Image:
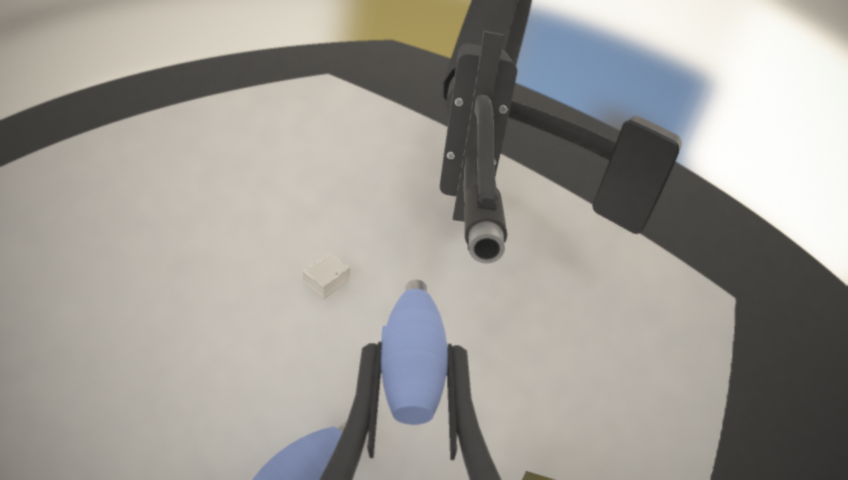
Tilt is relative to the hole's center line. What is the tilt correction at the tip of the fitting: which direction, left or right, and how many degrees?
Right, 5°

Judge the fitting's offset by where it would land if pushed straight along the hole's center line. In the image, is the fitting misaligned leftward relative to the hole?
Yes

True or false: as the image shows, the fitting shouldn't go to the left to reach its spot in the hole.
True

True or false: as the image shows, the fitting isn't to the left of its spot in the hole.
False

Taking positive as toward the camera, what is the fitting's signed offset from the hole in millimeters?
-13.6 mm
